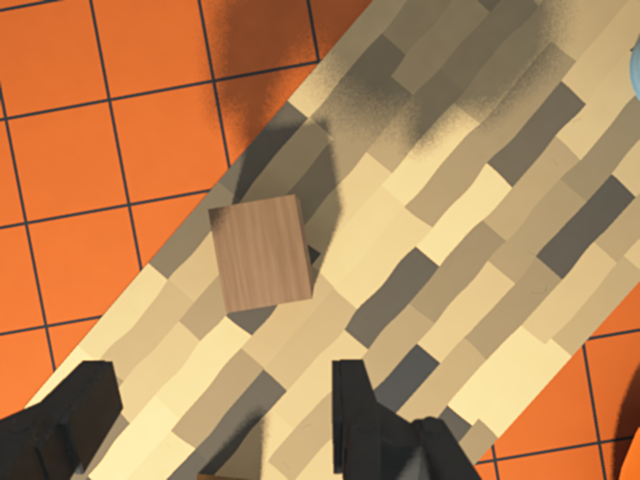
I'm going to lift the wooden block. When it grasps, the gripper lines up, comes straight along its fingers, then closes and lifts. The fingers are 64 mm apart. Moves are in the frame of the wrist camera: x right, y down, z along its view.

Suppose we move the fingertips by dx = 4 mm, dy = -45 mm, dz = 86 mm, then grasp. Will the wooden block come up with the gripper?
Yes.

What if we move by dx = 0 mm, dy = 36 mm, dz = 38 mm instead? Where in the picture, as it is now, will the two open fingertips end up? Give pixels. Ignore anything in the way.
[166, 442] and [328, 442]

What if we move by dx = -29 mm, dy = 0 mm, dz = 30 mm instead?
[80, 356] and [250, 355]
